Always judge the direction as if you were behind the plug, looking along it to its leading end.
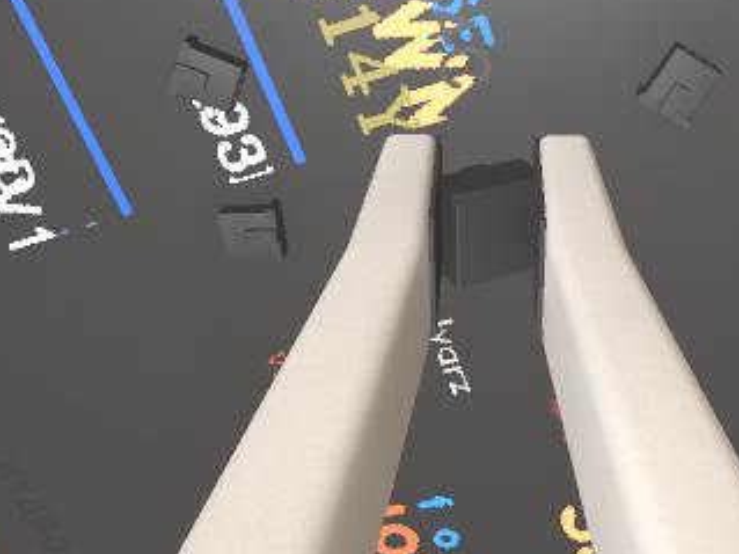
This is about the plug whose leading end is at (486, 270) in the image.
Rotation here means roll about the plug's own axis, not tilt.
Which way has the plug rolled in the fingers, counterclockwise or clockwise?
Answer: counterclockwise
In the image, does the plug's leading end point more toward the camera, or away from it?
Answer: away
